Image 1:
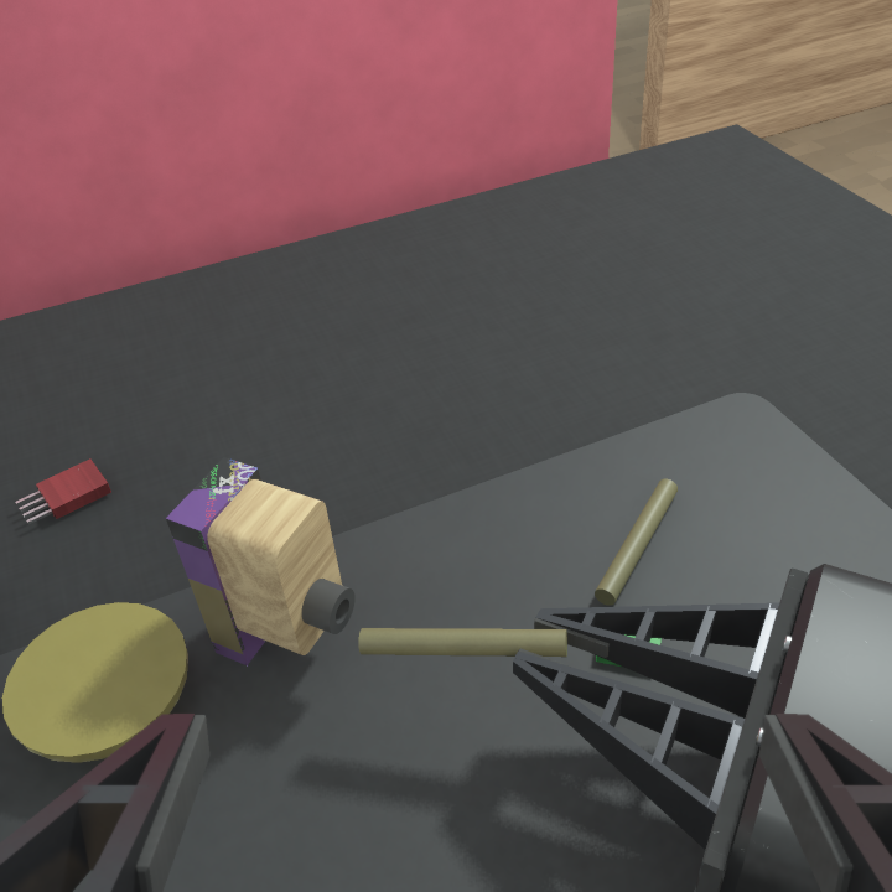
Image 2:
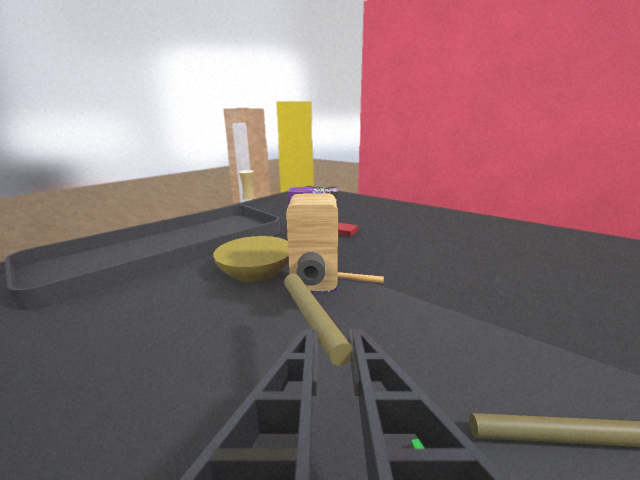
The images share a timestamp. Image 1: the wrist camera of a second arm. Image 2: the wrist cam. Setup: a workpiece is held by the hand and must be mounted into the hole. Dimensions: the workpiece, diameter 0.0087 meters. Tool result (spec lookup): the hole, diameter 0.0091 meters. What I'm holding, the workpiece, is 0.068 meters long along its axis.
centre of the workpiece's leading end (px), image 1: (362, 641)
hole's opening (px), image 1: (342, 611)
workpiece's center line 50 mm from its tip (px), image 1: (510, 642)
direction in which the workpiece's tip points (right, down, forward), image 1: [-0.98, 0.03, 0.19]
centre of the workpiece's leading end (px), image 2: (292, 281)
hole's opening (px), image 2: (310, 272)
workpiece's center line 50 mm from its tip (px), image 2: (323, 327)
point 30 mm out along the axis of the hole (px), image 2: (309, 300)
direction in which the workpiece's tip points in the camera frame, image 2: [-0.33, -0.25, 0.91]
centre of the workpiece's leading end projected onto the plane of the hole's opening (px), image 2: (294, 269)
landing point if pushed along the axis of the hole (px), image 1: (327, 627)

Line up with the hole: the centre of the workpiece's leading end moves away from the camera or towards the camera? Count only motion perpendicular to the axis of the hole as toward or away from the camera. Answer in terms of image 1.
away

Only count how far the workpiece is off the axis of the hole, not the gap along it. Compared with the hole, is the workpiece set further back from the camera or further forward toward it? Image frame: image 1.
Further forward

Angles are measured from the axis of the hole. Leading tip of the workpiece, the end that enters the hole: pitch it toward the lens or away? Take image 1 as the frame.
Away

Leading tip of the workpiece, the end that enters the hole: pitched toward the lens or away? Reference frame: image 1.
Toward the lens

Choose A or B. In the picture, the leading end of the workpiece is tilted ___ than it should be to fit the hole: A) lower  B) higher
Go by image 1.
A

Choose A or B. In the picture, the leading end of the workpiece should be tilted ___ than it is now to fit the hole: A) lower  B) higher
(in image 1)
B

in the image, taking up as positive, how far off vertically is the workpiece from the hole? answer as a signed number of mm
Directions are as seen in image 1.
-7.0 mm

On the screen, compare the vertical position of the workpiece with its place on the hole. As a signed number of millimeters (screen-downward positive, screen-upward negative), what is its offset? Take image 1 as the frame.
+7.0 mm

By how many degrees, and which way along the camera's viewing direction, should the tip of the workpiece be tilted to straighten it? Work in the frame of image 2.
8° toward the camera

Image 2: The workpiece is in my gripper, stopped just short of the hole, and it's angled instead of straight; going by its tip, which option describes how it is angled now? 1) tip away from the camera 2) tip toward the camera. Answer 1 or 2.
1
